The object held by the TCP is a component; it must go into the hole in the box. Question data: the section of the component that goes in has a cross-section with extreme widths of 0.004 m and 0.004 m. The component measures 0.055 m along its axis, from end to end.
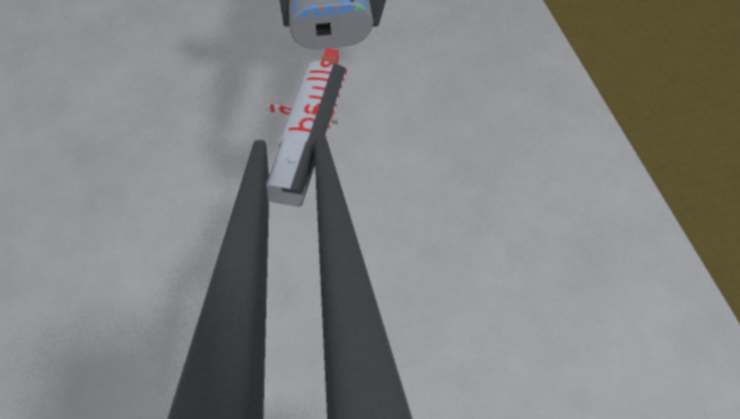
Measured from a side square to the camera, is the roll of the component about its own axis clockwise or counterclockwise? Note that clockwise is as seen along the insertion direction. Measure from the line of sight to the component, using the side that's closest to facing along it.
counterclockwise
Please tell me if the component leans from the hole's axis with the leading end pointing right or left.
right
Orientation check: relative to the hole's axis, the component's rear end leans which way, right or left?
left
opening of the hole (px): x=323, y=29
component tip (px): x=332, y=53
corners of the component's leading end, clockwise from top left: x=325, y=47, x=339, y=49, x=339, y=60, x=325, y=58
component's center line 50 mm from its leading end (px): x=288, y=182
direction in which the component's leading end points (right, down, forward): [0.23, -0.76, 0.60]
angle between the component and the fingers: 18.8 degrees
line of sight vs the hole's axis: 37.4 degrees
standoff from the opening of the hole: 12.3 mm
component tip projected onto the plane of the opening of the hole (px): x=329, y=28
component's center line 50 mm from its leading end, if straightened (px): x=346, y=185
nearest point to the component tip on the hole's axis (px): x=325, y=55
